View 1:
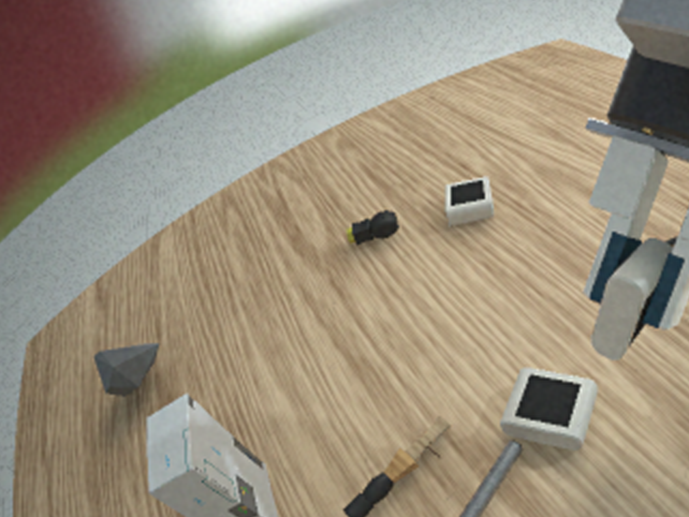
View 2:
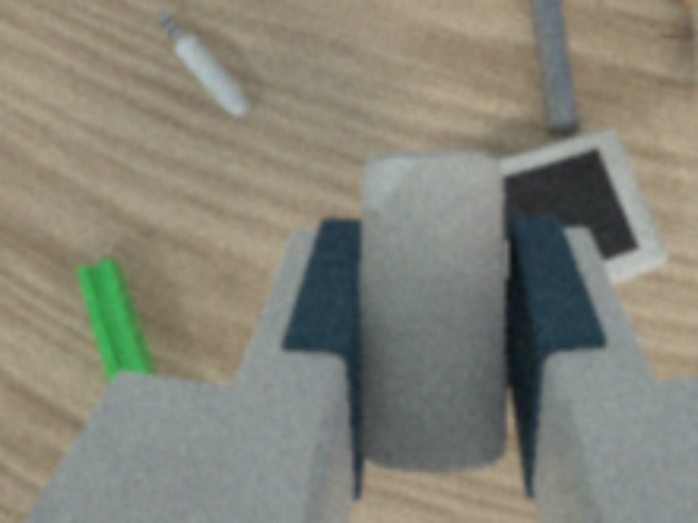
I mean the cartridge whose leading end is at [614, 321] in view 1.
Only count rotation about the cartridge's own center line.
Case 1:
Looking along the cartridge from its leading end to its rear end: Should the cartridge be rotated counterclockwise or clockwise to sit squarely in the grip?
counterclockwise
